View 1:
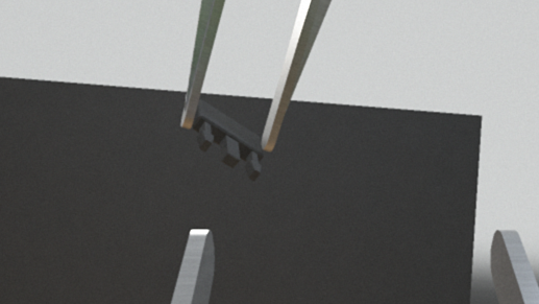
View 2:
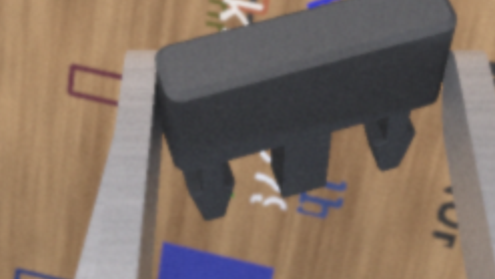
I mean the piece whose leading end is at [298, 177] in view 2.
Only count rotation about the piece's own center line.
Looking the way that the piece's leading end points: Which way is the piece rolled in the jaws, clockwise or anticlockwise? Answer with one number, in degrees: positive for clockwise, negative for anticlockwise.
-17.5
